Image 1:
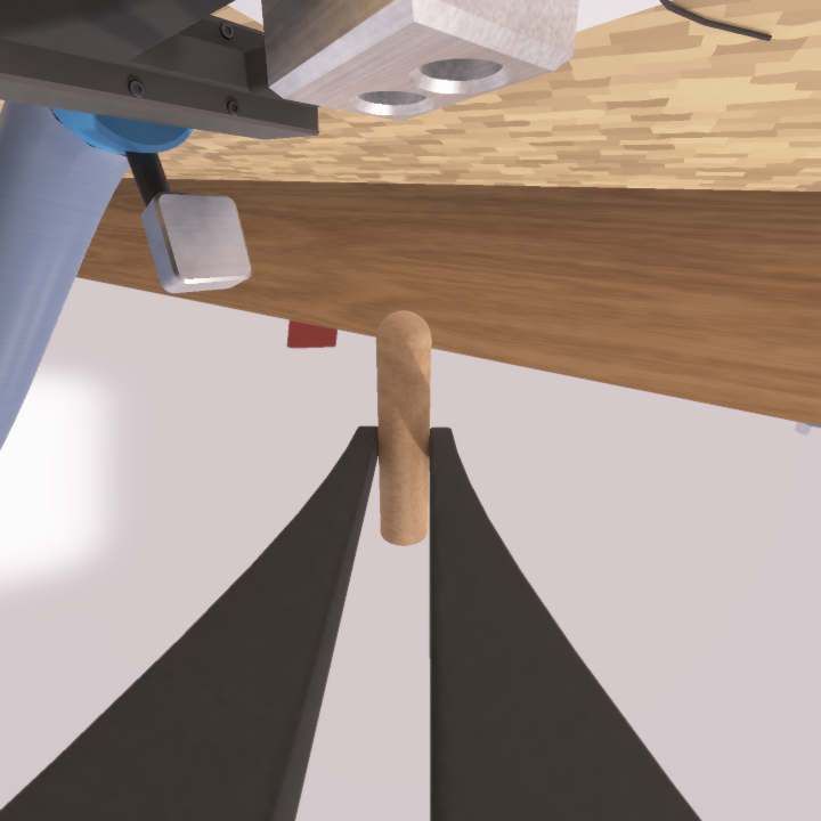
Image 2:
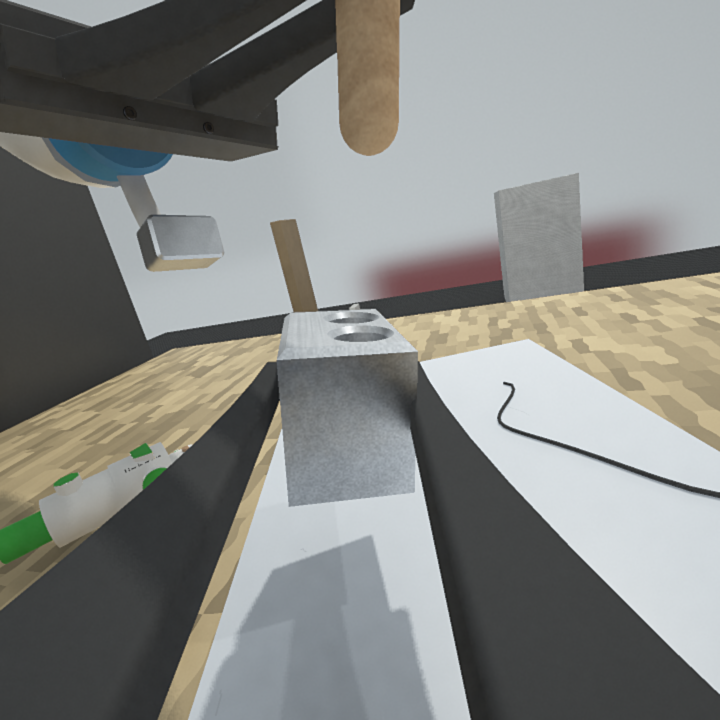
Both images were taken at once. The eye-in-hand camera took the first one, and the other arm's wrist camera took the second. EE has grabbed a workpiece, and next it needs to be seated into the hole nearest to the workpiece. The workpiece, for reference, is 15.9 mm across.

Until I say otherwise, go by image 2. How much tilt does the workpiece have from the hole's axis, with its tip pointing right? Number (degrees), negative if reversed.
0
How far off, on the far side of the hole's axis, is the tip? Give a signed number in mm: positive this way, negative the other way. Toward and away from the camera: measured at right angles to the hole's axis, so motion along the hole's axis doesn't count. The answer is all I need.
0.6
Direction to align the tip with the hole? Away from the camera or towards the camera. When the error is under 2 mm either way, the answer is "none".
none
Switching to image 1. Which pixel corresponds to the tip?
(403, 311)
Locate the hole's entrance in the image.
(392, 104)
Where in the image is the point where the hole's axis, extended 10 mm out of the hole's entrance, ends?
(392, 151)
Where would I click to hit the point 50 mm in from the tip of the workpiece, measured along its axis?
(404, 470)
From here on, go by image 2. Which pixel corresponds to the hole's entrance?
(360, 333)
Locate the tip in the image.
(369, 154)
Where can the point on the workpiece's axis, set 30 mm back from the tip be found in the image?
(367, 23)
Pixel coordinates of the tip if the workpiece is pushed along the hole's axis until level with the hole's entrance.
(371, 332)
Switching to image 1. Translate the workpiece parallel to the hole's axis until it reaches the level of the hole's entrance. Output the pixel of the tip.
(403, 106)
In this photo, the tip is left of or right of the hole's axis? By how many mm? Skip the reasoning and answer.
Right, 2.8 mm
